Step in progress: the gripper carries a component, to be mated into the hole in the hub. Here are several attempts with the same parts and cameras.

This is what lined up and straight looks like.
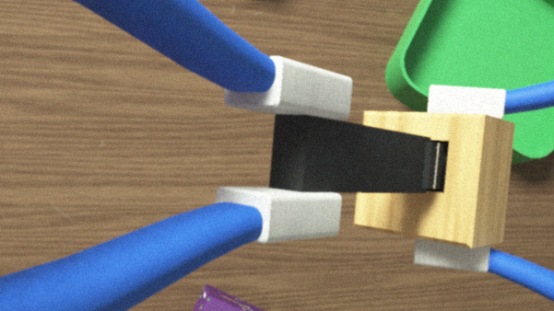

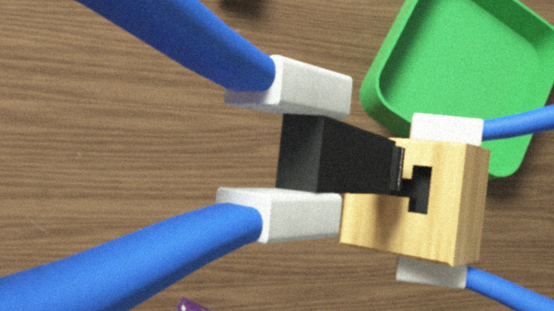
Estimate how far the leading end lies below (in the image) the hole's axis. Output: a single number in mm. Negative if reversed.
-6.7
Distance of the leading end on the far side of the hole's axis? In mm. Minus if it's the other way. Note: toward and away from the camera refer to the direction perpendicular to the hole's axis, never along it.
5.4
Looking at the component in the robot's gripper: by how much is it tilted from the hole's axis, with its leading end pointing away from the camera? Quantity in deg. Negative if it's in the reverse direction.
11
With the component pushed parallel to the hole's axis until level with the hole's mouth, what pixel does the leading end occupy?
(396, 169)
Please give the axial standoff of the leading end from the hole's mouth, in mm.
10.6 mm

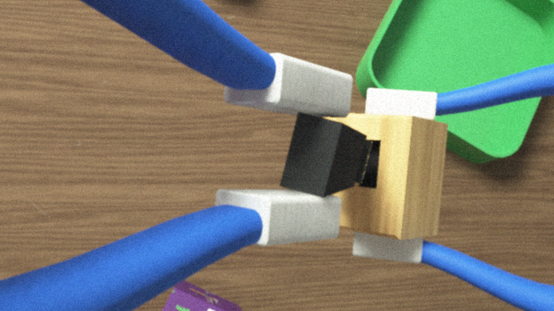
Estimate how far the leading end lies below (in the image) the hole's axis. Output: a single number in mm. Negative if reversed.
-1.6
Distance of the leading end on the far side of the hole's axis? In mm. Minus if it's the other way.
1.5
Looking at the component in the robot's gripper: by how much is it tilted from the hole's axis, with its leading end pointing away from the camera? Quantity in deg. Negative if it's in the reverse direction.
28
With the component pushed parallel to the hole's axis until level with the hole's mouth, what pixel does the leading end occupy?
(355, 158)
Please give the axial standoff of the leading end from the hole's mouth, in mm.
5.0 mm
